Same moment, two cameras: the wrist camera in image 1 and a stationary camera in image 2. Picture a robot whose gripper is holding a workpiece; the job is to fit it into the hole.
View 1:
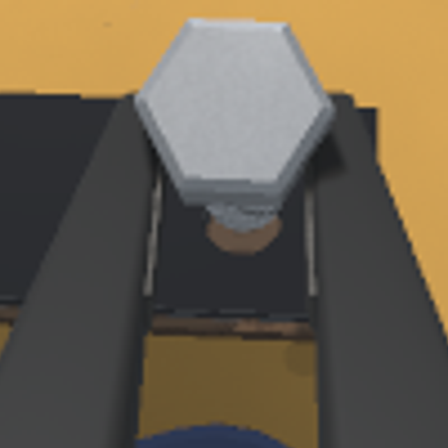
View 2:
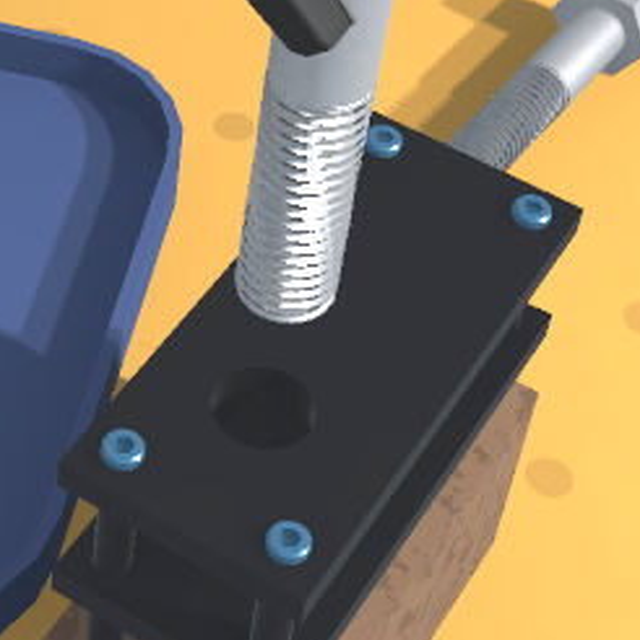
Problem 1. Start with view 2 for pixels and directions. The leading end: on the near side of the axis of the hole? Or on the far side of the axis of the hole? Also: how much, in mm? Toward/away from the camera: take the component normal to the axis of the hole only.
near side, 1 mm

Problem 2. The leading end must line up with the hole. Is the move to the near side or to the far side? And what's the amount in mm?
far side, 1 mm

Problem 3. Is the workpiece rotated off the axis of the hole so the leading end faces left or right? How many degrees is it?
0 degrees

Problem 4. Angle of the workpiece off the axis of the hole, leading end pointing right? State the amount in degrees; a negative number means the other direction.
0
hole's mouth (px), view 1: (242, 213)
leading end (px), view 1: (243, 192)
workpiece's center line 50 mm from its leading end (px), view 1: (237, 134)
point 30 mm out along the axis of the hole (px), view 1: (238, 189)
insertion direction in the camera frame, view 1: [0.00, 0.28, 0.96]
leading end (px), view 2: (284, 287)
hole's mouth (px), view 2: (263, 407)
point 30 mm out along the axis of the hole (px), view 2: (290, 242)
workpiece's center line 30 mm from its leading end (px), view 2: (317, 99)
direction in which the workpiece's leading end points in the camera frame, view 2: [-0.07, 0.73, 0.68]
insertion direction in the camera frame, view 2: [-0.06, 0.73, 0.68]
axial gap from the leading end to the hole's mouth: 23 mm
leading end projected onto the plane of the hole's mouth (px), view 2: (264, 412)
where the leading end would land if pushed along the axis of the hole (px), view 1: (246, 211)
